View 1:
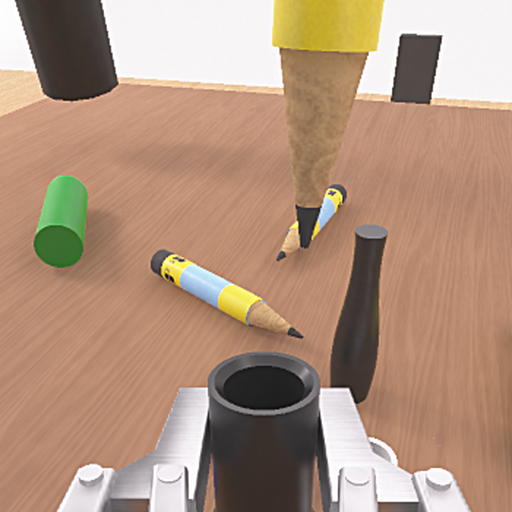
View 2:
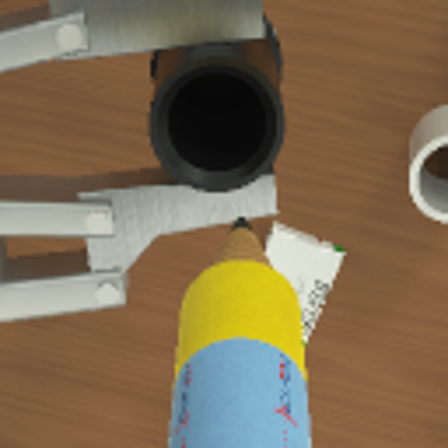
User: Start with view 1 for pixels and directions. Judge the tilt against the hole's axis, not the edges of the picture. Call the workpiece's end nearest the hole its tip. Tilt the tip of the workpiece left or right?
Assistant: Right

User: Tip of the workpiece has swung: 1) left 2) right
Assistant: 1

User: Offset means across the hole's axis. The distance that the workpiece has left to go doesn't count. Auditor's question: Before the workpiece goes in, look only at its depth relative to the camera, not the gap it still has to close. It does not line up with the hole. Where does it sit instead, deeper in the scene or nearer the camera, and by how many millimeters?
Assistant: Deeper in the scene, 3.6 mm

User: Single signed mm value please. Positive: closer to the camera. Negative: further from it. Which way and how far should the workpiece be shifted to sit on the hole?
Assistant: 3.6

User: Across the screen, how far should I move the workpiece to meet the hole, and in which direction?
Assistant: 7.9 mm to the left
